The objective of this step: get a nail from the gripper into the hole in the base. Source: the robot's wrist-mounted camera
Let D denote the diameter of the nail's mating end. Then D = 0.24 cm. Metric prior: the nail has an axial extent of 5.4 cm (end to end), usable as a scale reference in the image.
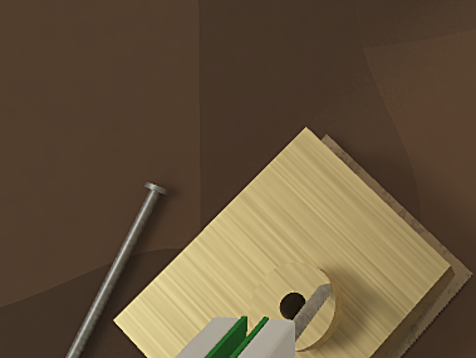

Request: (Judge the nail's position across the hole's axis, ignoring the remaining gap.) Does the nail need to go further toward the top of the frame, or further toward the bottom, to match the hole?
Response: Further toward the bottom
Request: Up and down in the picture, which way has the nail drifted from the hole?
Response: Up
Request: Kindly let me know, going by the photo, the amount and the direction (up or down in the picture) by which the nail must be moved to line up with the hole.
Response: Down, 3.5 mm
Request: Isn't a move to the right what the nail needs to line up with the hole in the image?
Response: No
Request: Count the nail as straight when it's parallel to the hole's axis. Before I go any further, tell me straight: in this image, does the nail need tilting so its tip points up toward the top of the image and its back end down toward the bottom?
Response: No
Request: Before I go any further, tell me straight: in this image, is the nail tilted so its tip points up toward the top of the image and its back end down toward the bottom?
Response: Yes
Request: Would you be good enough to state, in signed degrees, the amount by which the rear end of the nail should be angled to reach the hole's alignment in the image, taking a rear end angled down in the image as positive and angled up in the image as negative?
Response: -24°
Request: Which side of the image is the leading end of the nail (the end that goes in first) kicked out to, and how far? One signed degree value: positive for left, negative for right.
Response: -6°
